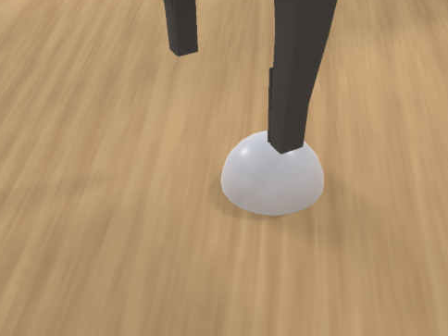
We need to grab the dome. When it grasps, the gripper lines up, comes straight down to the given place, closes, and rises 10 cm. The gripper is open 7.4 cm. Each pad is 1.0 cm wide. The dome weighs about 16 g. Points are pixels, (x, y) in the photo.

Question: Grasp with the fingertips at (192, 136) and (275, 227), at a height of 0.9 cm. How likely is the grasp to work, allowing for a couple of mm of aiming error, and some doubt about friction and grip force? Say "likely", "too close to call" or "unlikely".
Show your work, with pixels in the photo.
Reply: Way in: clear.
The fingers overlap it by 0.9 cm from their tips.
They meet a corner or a slope.
That's too steep for friction to hold.
Answer: unlikely
